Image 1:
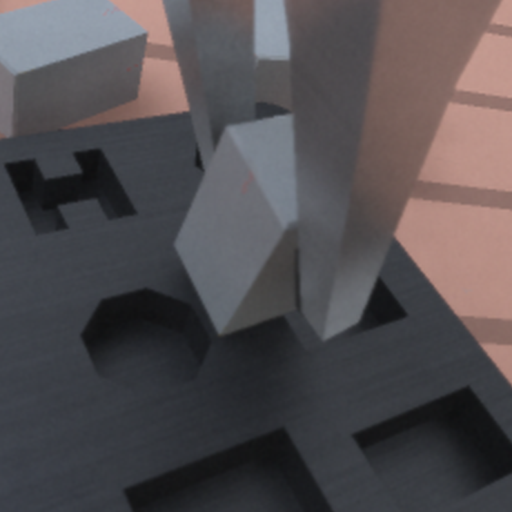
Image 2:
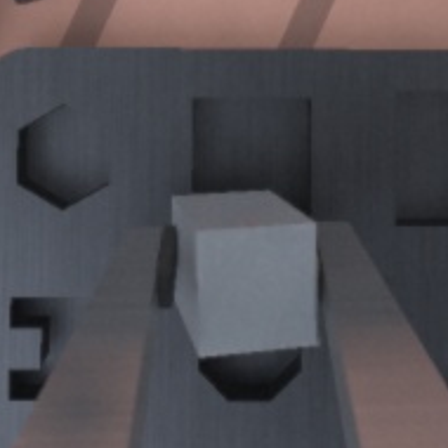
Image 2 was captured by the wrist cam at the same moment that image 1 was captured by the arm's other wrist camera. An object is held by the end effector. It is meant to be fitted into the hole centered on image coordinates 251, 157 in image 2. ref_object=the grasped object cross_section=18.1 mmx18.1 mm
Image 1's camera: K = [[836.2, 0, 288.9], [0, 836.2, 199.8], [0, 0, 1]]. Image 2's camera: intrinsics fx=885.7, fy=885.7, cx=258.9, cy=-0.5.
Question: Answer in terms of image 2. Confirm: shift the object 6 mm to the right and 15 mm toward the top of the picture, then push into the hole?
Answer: Not yet. Swing the object's back end 11° to the left, pivoting on its tip. Then make that move, and push it straight in.
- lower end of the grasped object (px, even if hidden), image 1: (241, 276)
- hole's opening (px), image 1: (327, 285)
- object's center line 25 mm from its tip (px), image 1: (290, 193)
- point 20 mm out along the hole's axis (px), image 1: (361, 207)
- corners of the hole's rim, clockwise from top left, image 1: (244, 254), (344, 228), (409, 316), (306, 351)
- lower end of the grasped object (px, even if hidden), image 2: (221, 242)
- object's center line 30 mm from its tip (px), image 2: (255, 284)
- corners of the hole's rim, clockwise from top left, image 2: (192, 97), (311, 98), (310, 218), (191, 218)
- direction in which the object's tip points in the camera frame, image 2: [-0.21, 0.05, 0.98]
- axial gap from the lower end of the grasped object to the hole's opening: 2 mm
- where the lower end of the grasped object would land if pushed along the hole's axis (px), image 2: (221, 240)
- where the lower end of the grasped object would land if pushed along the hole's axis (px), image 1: (239, 283)
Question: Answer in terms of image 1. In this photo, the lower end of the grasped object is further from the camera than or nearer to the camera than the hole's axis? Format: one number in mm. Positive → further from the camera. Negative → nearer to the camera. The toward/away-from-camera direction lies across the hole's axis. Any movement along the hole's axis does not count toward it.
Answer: -7
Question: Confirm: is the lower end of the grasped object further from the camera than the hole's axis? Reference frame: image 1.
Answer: no
